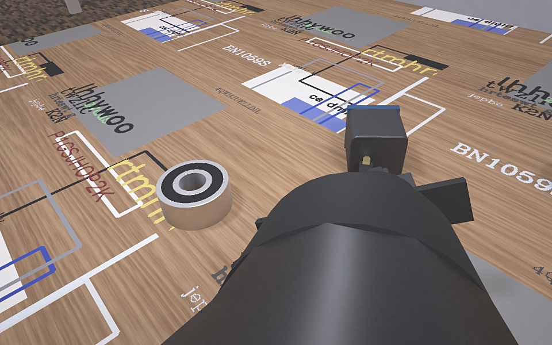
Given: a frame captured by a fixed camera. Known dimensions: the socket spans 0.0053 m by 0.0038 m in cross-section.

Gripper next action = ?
Swing the held piece's back end 12° right, pivoting on its tip. Shift the held piece 0.7 mm left and 2.0 mm away from the camera. Then slide it straight in.

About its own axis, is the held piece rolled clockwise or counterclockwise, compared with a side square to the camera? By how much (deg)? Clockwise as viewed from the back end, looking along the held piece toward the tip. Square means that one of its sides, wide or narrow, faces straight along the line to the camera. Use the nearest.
Unclear from this view: somewhere between 19° clockwise and 25° counterclockwise. I'd look again from closer, or from another side.

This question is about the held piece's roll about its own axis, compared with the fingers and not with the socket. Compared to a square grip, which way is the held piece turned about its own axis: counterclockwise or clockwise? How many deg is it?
Hard to tell from this view: probably between 43° clockwise and 0°. I'd look again from closer, or from another side.

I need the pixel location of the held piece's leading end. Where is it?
x=367, y=157

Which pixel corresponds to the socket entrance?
x=366, y=159

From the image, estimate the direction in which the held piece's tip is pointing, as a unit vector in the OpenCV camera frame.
[0.27, -0.67, 0.69]

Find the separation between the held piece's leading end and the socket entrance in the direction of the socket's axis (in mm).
0.4 mm

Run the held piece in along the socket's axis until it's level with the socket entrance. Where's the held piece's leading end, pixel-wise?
x=367, y=156

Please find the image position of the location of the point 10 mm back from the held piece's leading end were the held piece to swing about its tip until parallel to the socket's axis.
x=368, y=166
